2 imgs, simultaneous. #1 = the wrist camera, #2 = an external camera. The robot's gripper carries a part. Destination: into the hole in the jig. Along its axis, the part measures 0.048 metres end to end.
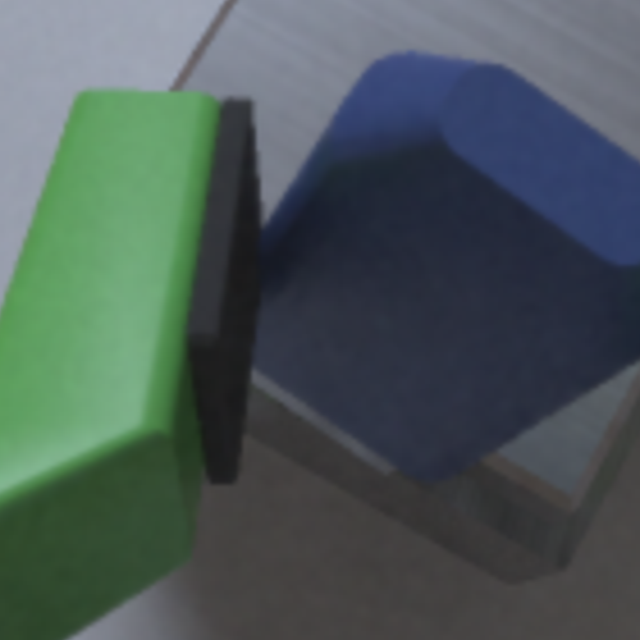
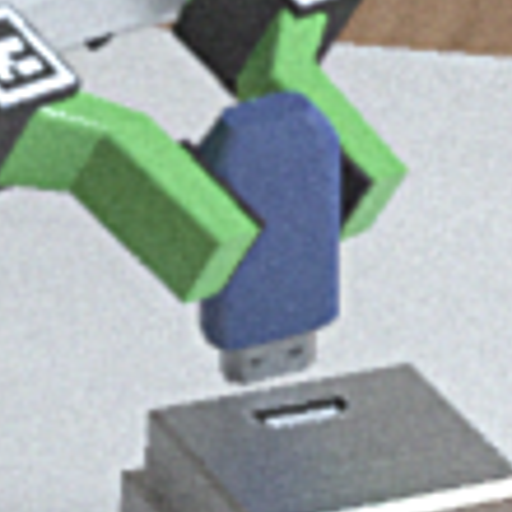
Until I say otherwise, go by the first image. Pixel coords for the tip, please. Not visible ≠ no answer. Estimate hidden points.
[323, 397]
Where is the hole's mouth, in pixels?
[400, 269]
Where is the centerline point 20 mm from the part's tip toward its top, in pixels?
[398, 322]
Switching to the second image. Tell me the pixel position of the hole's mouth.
[301, 411]
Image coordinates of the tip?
[270, 369]
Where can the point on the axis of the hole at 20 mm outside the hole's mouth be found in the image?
[307, 286]
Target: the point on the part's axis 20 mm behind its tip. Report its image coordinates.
[268, 263]
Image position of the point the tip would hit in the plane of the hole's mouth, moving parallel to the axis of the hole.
[269, 376]
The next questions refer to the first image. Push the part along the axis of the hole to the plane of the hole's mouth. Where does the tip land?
[322, 399]
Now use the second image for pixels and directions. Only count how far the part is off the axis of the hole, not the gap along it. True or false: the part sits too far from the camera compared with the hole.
True
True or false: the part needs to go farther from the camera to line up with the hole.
False
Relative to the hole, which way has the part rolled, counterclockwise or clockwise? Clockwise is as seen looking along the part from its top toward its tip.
clockwise
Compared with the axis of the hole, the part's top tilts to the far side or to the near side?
near side
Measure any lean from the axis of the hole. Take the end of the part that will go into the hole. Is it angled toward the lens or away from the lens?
Away from the lens
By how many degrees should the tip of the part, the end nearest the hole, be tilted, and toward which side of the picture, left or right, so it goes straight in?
2° to the left
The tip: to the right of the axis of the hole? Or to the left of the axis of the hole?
left
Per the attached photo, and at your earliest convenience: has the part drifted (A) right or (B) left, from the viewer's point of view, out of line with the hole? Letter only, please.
B
